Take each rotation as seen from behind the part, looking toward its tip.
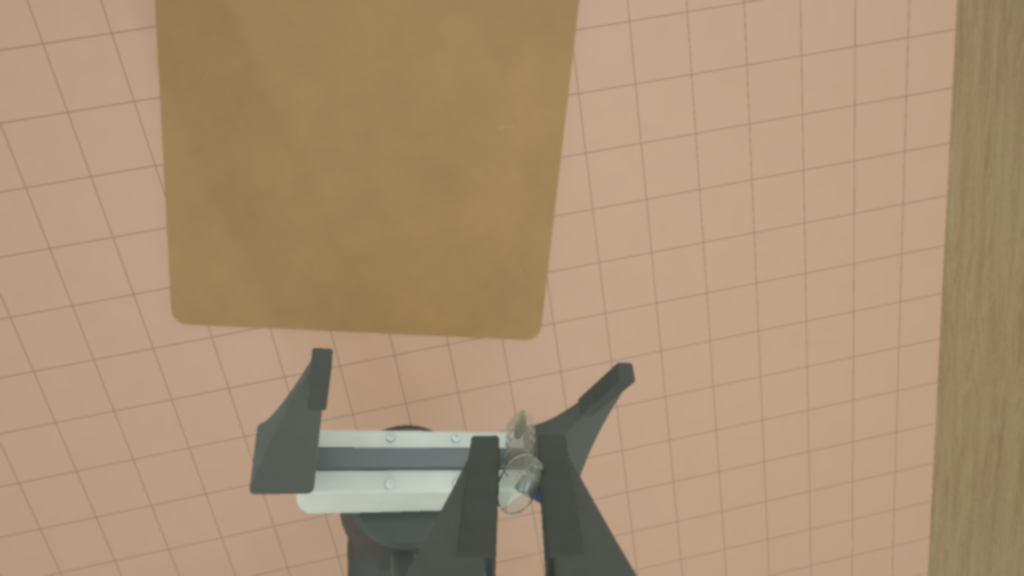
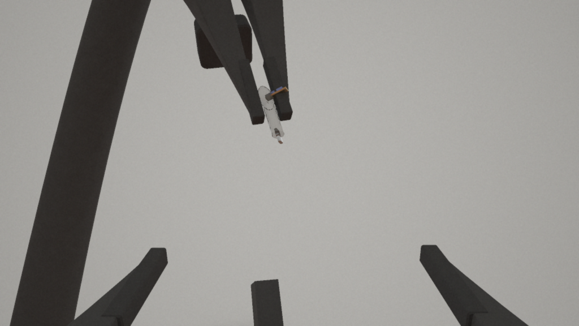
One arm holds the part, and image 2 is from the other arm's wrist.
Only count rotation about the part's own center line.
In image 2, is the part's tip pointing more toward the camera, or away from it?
Toward
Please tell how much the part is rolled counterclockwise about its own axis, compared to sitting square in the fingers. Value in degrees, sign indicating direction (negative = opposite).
-32
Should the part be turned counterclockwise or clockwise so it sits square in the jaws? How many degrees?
32 deg counterclockwise
